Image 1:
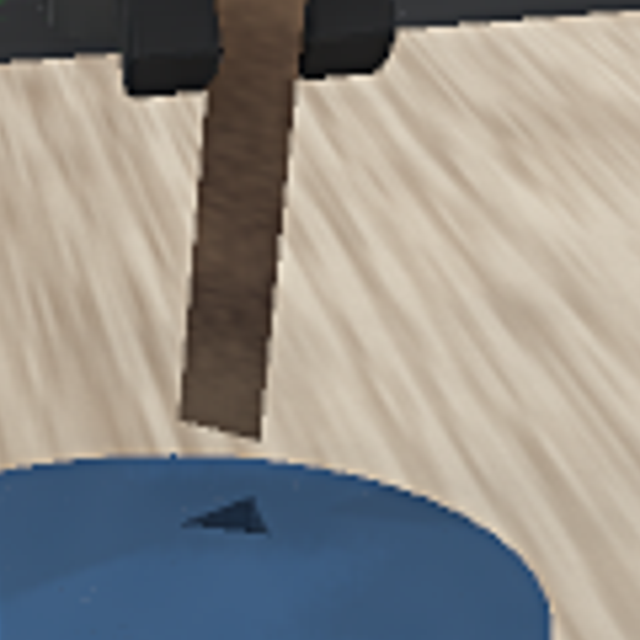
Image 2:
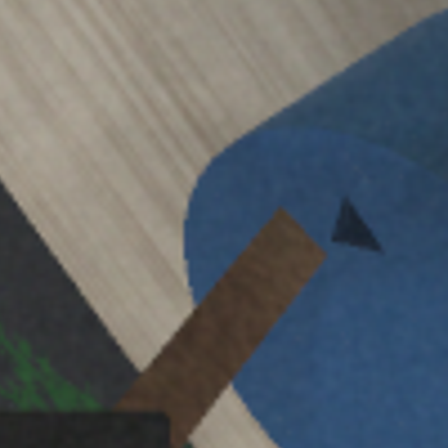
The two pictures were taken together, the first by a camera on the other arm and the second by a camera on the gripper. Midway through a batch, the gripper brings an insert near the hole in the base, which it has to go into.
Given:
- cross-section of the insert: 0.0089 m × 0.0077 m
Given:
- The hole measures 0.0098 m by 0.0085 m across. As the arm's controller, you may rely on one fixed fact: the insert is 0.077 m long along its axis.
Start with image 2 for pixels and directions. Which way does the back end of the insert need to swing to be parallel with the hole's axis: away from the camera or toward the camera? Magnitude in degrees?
Away, 4 deg
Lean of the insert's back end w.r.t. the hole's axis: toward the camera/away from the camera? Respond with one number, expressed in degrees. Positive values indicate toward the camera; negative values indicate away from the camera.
4
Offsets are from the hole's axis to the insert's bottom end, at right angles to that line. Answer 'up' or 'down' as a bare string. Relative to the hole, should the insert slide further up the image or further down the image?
down
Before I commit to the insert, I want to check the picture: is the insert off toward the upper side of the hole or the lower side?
It's off toward the upper side in the picture.
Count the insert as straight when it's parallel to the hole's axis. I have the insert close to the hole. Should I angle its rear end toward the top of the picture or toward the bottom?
Top
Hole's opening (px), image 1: (233, 518)
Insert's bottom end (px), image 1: (227, 419)
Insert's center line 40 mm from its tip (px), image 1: (261, 59)
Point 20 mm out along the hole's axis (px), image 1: (227, 336)
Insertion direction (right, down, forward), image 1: [0.05, 0.90, 0.44]
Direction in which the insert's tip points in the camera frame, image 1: [-0.06, 0.82, 0.57]
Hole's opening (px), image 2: (353, 229)
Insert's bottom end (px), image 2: (293, 237)
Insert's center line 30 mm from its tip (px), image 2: (166, 396)
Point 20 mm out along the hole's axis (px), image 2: (256, 308)
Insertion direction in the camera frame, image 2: [0.63, -0.61, 0.49]
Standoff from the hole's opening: 9.3 mm
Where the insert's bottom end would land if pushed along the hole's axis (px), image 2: (337, 203)
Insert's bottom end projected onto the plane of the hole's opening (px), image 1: (230, 501)
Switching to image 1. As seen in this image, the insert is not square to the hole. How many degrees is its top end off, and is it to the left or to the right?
6 degrees, to the right
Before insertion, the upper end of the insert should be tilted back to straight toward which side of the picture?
Left
